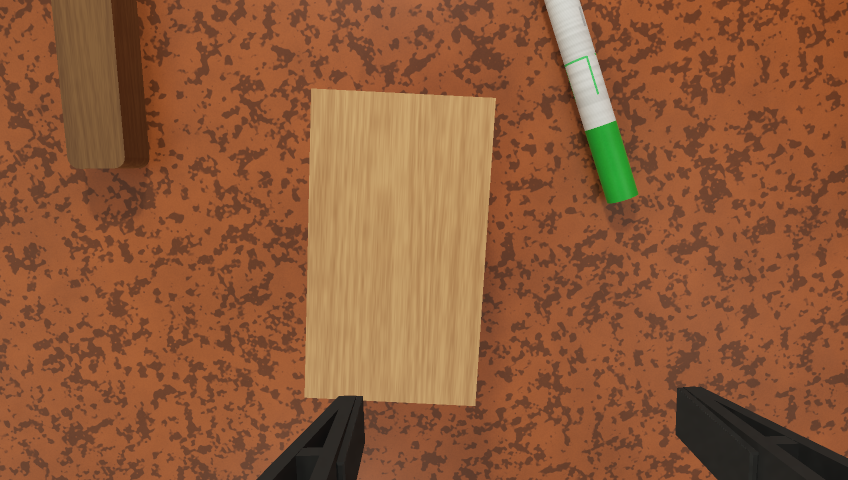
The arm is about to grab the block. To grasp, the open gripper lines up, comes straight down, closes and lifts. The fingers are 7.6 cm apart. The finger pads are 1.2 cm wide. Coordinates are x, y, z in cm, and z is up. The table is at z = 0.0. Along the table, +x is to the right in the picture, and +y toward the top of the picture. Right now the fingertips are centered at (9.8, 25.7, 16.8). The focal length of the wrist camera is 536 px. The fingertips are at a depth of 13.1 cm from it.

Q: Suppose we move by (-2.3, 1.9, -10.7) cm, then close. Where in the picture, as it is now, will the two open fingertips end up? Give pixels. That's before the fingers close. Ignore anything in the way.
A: (340, 263) and (513, 258)

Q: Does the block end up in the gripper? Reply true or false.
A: false

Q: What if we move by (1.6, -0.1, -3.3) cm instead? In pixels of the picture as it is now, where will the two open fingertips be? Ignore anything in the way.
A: (428, 370) and (678, 363)

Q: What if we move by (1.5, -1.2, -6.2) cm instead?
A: (426, 370) and (636, 365)

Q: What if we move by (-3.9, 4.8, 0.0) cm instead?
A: (193, 225) and (519, 216)

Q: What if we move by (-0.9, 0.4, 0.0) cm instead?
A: (328, 402) and (641, 394)

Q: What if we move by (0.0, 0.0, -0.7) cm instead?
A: (367, 405) and (662, 397)

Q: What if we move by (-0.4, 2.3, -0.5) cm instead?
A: (349, 320) and (656, 312)
